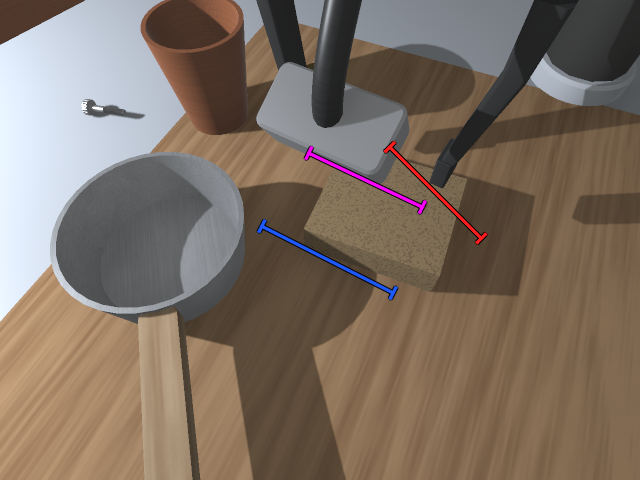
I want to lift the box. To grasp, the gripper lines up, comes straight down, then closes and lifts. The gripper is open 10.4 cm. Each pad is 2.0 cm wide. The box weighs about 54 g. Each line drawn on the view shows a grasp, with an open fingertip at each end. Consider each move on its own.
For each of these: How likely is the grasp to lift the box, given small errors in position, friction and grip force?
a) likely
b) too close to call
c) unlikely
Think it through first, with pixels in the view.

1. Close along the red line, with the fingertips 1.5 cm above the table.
Open fingertips: [389, 147] and [481, 238]
Way in: clear.
The fingers overlap it by 1.1 cm from their tips.
They meet a corner or a slope.
That's too steep for friction to hold.
Answer: c

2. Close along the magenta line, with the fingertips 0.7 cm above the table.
Open fingertips: [308, 153] and [422, 207]
Way in: a finger hits the box at [423, 203].
Answer: c
